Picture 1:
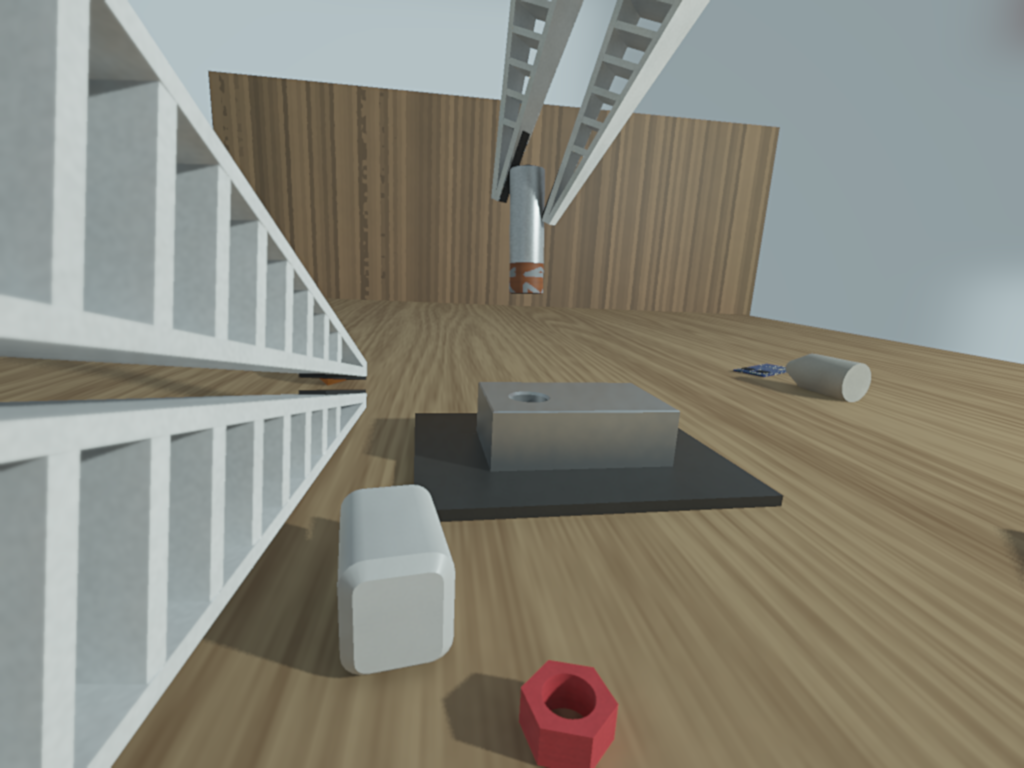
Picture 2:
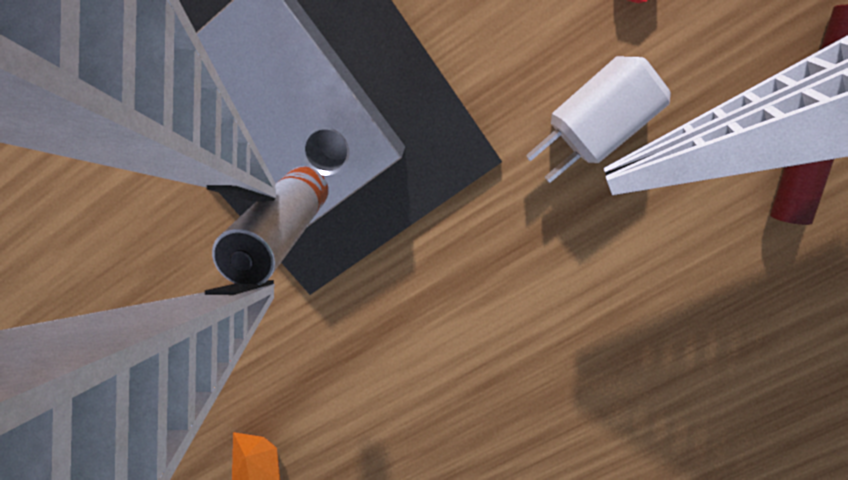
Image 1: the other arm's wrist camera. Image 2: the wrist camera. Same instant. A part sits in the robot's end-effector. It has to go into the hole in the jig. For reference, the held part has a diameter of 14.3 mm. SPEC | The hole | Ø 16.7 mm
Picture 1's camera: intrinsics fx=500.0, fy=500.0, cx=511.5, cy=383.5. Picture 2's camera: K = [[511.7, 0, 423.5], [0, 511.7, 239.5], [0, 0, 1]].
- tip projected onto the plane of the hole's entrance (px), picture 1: (520, 397)

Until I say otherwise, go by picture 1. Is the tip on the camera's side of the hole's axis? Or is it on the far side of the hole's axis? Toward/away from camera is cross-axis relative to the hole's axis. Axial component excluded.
camera's side
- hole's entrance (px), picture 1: (529, 396)
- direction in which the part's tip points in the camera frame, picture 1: [-0.01, 0.99, 0.16]

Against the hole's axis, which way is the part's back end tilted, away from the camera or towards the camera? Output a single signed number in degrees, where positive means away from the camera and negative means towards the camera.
4

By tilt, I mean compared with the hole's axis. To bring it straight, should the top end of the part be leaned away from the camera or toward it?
Lean it 4 degrees toward the camera.
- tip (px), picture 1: (525, 293)
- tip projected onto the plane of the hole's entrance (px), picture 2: (333, 159)
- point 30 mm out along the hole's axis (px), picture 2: (307, 167)
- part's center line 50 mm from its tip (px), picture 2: (242, 259)
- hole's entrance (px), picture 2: (325, 151)
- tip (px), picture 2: (306, 188)
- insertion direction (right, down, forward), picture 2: [0.02, -0.35, 0.94]
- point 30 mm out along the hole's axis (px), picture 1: (533, 330)

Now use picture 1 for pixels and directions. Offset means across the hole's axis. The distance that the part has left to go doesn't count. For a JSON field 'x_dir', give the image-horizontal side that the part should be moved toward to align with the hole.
right
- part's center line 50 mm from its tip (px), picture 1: (527, 169)

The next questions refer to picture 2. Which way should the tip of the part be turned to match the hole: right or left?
Left
